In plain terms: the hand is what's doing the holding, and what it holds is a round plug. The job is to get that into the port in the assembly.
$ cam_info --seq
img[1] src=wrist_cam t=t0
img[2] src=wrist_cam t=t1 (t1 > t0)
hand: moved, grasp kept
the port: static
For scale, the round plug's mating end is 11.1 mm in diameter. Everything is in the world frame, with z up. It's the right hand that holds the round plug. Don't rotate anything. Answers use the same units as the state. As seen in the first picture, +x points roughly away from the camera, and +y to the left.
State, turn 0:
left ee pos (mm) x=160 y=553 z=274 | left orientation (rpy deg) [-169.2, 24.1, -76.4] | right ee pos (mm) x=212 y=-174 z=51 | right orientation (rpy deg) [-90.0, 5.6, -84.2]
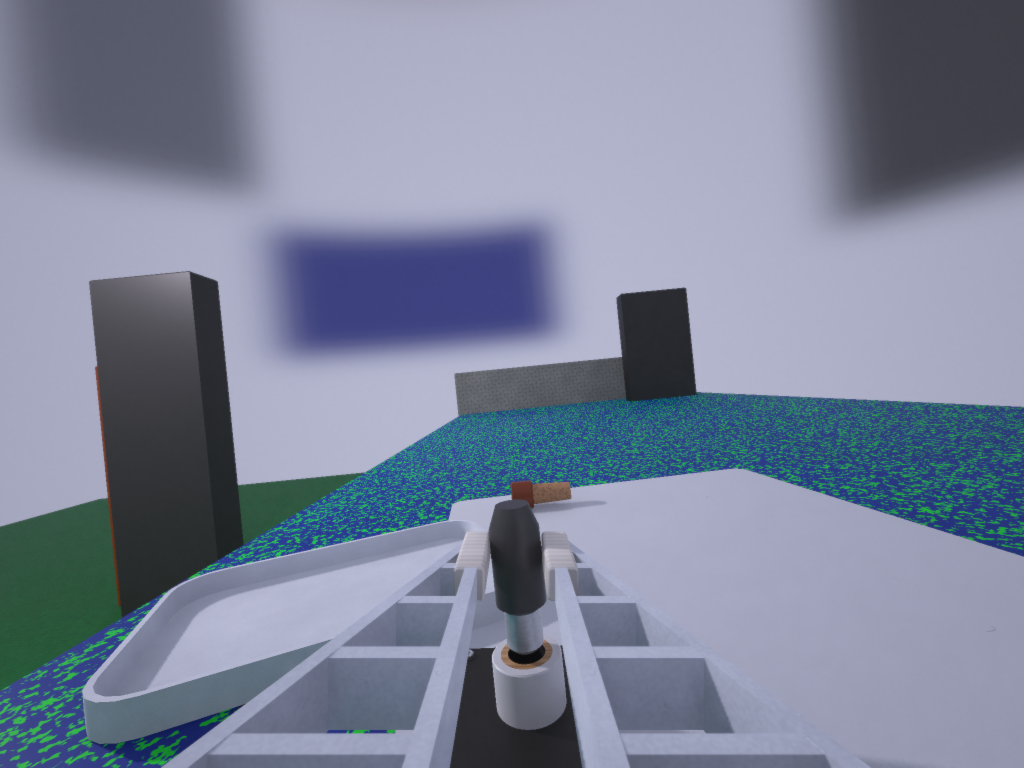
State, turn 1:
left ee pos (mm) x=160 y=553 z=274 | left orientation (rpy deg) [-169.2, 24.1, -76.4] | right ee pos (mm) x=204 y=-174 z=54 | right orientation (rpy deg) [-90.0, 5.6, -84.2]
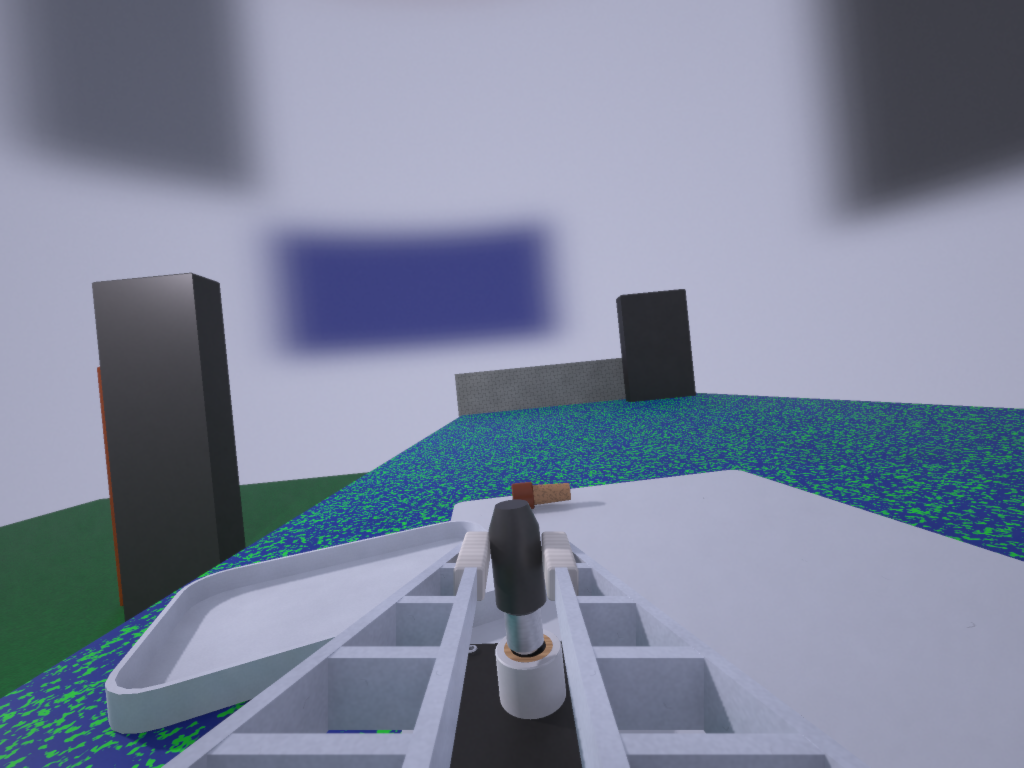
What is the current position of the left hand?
x=160 y=553 z=274
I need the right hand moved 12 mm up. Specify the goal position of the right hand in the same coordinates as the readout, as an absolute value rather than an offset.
x=204 y=-174 z=66
